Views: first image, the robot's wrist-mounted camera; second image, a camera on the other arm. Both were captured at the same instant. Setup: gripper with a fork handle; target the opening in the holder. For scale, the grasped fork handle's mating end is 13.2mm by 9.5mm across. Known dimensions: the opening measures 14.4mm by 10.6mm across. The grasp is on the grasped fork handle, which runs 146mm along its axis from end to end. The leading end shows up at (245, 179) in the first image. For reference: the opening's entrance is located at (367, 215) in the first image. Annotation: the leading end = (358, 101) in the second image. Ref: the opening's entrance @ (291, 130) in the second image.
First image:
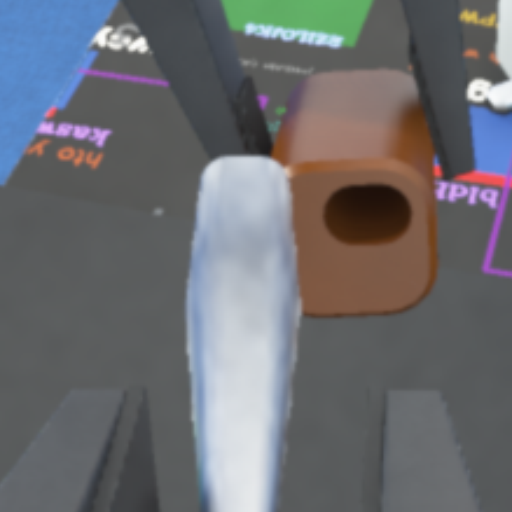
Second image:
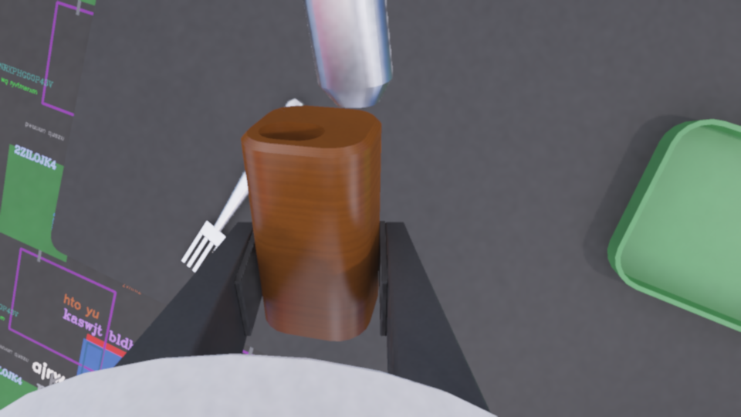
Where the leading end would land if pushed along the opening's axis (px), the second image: (358, 158)
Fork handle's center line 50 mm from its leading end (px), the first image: (243, 296)

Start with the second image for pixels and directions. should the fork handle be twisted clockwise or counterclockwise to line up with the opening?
counterclockwise

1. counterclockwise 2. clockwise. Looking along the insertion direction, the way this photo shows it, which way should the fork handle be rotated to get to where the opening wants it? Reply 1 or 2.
1
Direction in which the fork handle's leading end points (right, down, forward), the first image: [-0.11, -0.36, 0.93]
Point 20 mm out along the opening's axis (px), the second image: (283, 32)

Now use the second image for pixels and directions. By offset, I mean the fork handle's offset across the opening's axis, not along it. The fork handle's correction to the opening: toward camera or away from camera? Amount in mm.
Away from camera, 15.9 mm.

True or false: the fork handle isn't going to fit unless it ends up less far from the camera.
False
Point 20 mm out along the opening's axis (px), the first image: (363, 265)

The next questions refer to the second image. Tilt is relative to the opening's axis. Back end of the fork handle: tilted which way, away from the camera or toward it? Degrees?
Toward the camera, 2.0°
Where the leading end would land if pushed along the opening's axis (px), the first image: (252, 155)

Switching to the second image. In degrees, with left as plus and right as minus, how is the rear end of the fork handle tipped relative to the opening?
+7.4°

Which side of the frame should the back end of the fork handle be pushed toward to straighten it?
Right

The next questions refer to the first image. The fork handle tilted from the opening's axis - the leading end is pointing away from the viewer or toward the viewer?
Away

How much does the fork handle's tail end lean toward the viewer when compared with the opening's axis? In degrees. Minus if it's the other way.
5.8

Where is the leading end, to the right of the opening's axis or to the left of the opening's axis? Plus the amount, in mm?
Left, 19.7 mm

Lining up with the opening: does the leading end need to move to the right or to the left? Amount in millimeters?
Right, 19.7 mm

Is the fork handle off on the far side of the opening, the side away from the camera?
No

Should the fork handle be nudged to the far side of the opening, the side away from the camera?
Yes
